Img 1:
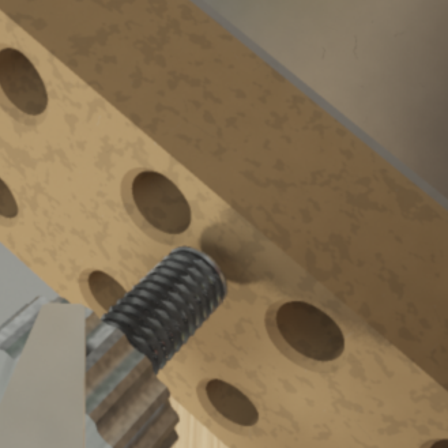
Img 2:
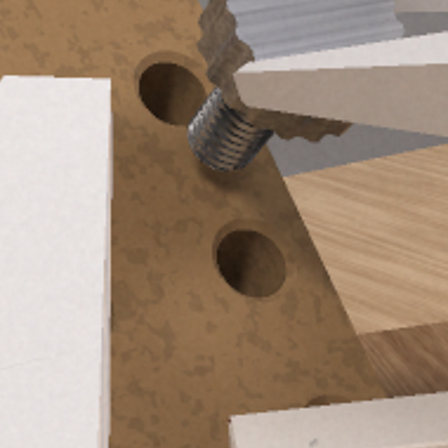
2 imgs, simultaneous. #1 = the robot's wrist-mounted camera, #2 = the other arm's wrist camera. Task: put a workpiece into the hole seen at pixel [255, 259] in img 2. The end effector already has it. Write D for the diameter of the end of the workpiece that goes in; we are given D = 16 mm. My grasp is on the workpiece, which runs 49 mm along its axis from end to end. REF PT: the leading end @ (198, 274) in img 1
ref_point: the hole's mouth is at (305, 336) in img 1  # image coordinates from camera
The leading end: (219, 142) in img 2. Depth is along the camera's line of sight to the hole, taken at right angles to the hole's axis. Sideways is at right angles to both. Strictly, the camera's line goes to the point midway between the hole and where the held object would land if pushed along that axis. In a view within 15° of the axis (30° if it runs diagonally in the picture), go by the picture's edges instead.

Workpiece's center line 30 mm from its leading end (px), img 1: (110, 364)
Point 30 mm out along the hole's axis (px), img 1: (230, 433)
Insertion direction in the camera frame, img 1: [0.59, -0.57, 0.57]
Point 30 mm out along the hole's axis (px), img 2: (315, 195)
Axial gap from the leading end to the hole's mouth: 6.4 mm
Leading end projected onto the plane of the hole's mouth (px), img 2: (208, 156)
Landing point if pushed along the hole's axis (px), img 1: (215, 258)
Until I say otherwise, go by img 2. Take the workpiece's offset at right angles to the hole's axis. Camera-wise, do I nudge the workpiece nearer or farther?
nearer
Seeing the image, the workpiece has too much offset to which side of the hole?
The left
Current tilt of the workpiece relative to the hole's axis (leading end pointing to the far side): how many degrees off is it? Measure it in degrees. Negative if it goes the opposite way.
0
